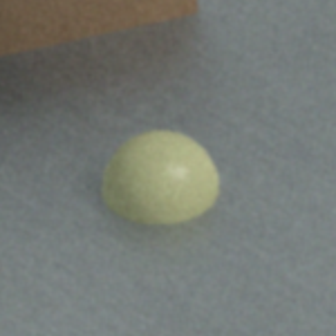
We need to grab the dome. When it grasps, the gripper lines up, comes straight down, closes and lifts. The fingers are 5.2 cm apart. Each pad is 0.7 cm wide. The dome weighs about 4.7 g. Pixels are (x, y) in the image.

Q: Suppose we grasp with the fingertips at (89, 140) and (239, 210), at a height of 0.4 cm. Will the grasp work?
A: Yes.
